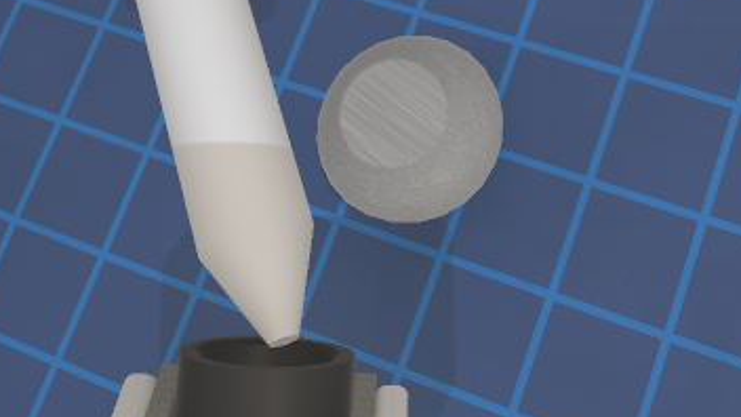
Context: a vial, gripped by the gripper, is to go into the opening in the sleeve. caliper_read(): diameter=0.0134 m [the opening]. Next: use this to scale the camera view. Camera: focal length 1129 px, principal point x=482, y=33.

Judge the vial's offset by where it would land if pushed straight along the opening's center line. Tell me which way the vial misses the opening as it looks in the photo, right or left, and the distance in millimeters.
Right, 1 millimeter
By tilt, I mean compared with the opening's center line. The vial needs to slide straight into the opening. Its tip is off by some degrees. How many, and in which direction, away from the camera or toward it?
25 degrees, toward the camera.
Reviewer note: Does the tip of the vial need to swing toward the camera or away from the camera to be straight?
The tip needs to swing 25° away from the camera.
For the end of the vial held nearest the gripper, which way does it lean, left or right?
left
